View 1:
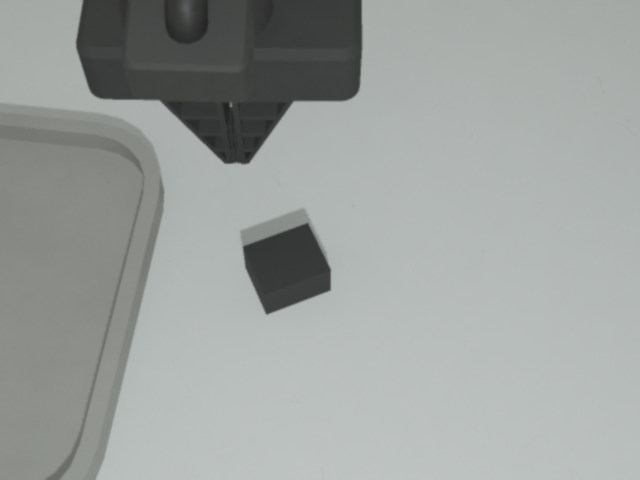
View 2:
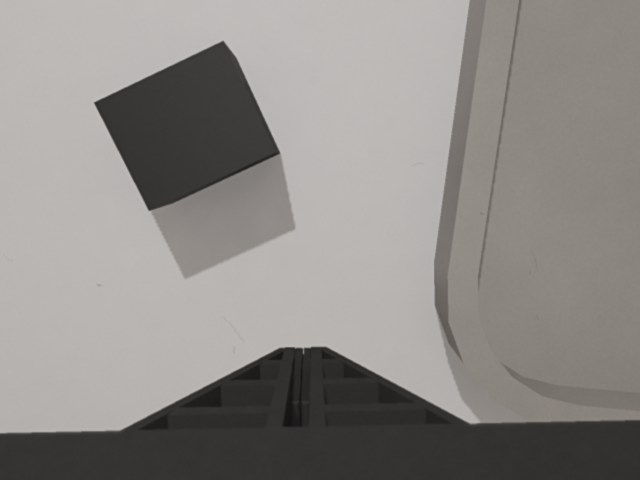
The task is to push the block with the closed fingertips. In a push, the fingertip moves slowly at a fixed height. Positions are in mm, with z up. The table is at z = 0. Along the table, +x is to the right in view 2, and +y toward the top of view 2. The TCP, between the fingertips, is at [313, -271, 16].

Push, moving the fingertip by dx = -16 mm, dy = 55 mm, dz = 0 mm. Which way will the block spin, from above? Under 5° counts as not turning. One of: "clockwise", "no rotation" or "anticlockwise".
anticlockwise

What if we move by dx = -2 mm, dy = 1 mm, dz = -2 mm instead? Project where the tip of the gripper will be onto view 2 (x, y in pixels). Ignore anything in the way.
[295, 362]
